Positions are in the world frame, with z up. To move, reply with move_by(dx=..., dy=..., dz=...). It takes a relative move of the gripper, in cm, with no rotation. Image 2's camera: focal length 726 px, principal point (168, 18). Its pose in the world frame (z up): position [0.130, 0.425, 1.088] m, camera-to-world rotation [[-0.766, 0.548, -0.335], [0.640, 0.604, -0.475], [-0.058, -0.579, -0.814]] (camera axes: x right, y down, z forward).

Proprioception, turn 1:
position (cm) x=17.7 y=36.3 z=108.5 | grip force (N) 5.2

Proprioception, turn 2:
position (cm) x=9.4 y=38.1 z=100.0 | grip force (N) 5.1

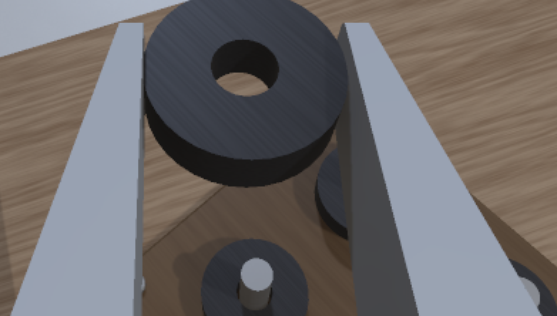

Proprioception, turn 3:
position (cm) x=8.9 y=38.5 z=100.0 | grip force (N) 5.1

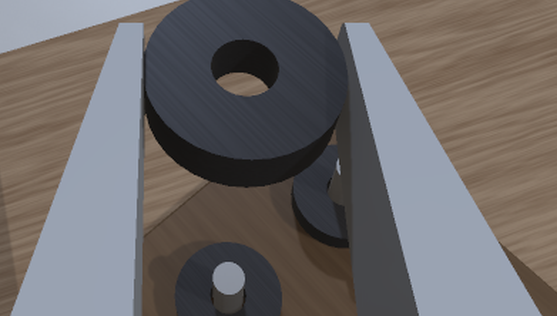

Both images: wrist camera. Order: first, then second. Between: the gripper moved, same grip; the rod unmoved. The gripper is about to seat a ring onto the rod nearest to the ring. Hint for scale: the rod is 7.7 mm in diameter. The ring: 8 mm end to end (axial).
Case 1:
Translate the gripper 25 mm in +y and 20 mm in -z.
move_by(dx=0.0, dy=2.5, dz=-2.0)

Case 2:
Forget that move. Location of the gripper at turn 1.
x=17.7 y=36.3 z=108.5

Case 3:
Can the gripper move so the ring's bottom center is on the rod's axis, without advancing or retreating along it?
move_by(dx=0.1, dy=0.0, dz=0.0)
